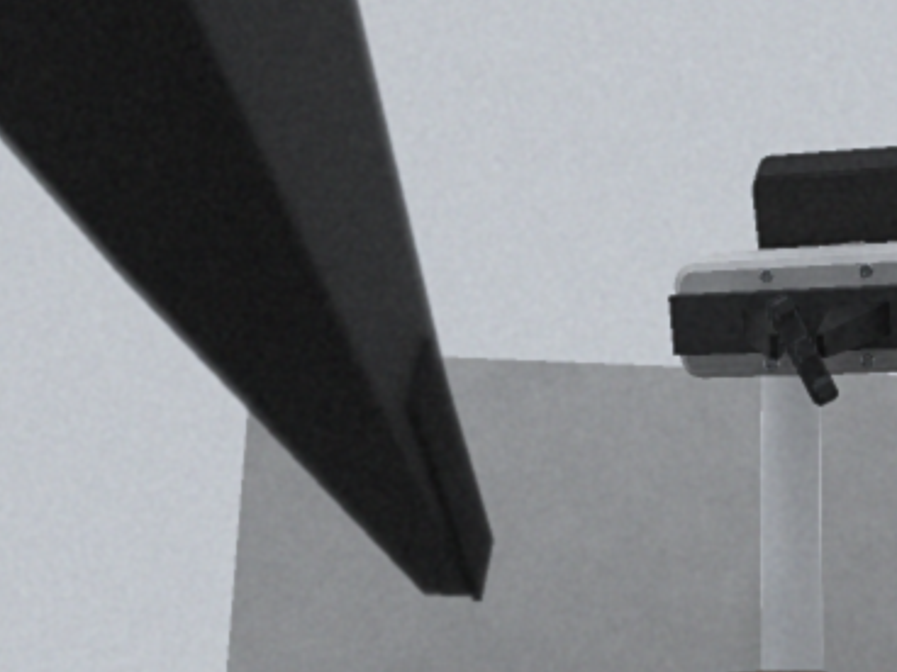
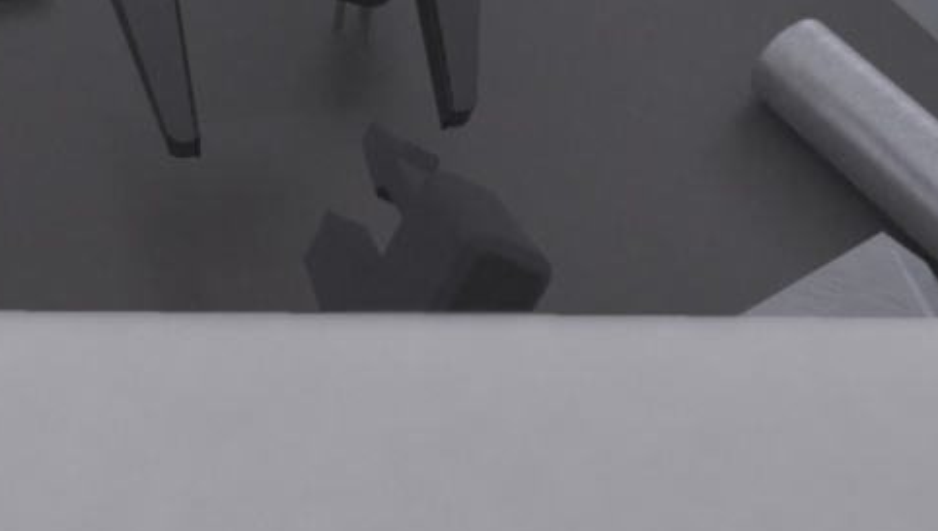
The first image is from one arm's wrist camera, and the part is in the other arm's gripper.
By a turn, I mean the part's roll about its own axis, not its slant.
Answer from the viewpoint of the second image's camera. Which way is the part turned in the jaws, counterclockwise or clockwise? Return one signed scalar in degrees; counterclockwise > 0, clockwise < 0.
-27
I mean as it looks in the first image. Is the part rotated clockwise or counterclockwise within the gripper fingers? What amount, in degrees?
27° counterclockwise
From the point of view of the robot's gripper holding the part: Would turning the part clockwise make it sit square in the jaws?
no
